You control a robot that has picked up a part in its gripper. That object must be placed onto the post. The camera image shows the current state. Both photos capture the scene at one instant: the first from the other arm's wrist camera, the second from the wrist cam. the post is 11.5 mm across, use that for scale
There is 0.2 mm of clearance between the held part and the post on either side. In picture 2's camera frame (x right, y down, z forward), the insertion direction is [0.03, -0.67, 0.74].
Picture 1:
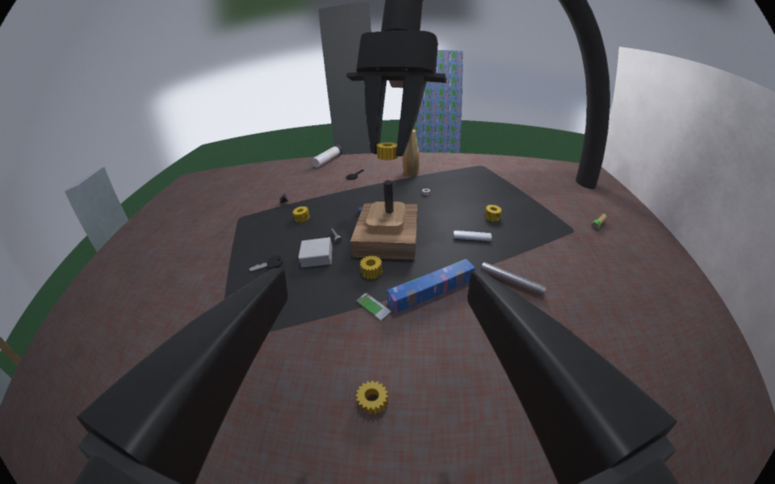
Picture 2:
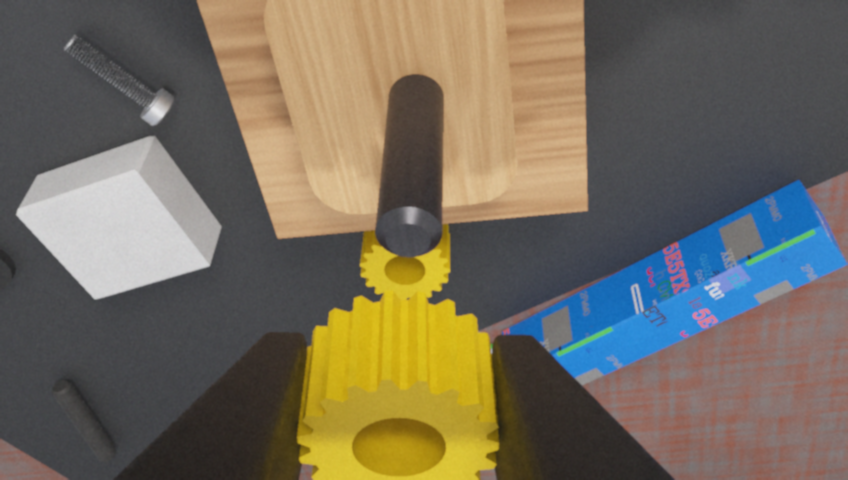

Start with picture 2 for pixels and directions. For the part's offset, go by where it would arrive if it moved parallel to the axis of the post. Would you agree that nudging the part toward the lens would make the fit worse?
Yes
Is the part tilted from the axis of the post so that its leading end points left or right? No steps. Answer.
left
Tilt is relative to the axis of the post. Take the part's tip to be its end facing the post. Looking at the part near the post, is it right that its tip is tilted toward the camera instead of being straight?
No
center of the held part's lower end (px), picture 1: [387, 157]
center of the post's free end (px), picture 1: [387, 181]
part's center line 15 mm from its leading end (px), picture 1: [387, 145]
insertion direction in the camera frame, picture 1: [0.06, 0.79, 0.62]
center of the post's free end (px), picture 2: [408, 240]
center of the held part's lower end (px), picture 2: [400, 358]
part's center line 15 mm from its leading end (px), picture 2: [399, 446]
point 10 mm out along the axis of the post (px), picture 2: [405, 282]
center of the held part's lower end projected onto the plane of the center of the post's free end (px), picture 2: [408, 217]
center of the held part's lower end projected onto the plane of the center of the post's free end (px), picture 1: [388, 179]
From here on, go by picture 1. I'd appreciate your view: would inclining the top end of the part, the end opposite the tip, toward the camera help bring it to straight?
Yes
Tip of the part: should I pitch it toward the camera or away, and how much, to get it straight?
Away, 2°
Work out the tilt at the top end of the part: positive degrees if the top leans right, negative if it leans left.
+3°
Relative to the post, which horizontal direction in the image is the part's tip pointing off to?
Left
